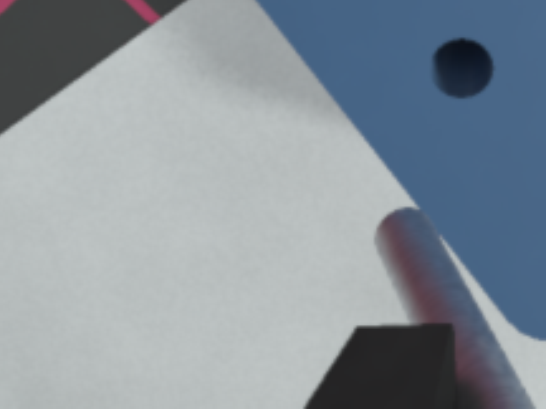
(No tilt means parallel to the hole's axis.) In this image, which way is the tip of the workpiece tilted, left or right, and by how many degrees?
Left, 18 degrees

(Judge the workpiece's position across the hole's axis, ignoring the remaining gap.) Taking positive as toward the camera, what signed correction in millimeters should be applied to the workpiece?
+4.0 mm

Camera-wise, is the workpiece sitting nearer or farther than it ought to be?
farther

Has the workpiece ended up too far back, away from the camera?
Yes

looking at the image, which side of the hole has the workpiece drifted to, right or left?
left

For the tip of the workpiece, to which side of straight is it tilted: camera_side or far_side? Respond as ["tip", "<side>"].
["tip", "far_side"]

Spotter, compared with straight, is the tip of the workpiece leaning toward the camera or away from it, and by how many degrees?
Away from the camera, 5°

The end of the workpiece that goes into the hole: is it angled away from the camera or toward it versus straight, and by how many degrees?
Away from the camera, 5°
